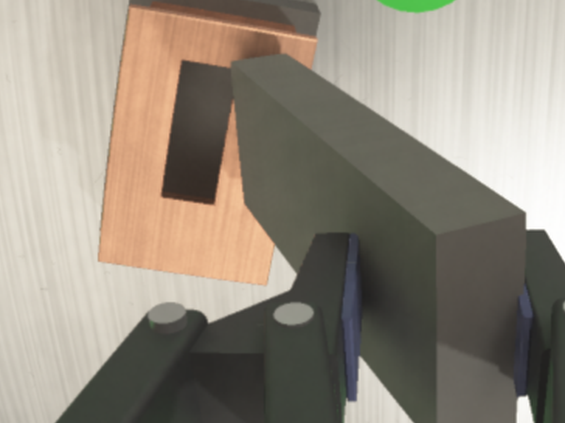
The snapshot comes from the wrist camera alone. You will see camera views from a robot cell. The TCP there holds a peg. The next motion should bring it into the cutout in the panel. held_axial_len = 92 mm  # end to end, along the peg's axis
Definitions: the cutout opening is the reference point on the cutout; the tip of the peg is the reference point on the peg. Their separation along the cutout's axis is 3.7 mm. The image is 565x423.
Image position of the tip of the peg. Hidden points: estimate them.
[264, 129]
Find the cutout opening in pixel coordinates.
[198, 134]
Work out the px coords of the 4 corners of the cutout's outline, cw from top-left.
[181, 59], [239, 69], [214, 205], [160, 197]
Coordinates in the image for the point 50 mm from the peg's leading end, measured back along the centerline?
[352, 216]
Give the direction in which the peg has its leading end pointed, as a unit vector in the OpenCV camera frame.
[-0.44, -0.31, 0.84]
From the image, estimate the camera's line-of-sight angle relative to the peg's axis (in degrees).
24°
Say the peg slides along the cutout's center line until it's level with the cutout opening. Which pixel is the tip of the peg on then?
[263, 124]
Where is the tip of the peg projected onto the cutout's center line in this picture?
[197, 140]
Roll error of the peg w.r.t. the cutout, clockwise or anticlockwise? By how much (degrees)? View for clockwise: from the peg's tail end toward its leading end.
anticlockwise, 15°
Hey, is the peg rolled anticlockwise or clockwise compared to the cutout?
anticlockwise
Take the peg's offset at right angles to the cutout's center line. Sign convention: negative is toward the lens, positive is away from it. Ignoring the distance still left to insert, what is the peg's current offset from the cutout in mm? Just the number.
-2.8
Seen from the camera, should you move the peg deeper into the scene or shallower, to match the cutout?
Deeper
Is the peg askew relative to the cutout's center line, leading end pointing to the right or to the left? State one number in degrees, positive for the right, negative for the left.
-15
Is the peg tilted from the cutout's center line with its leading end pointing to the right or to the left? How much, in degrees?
left, 15°
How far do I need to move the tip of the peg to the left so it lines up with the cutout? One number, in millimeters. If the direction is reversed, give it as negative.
14.5
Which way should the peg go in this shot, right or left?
It should go left.
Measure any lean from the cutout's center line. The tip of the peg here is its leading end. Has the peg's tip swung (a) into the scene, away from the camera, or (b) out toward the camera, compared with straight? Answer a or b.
a
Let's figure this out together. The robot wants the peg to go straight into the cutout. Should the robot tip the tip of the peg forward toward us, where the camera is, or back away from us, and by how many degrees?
Forward toward us, 3 degrees.
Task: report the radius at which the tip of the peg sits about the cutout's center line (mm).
14.7 mm
